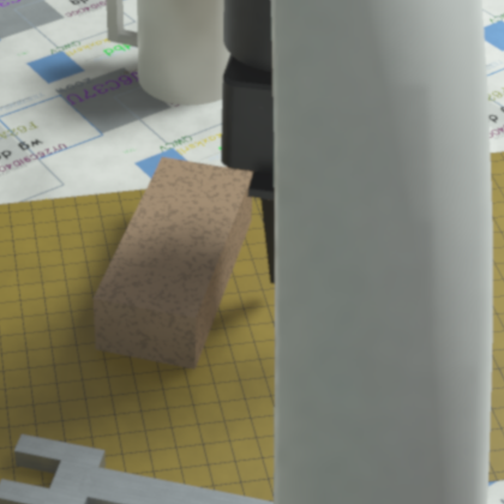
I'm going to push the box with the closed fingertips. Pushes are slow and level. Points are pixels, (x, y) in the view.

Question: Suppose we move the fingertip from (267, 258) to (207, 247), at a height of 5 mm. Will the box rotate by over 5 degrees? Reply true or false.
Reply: true
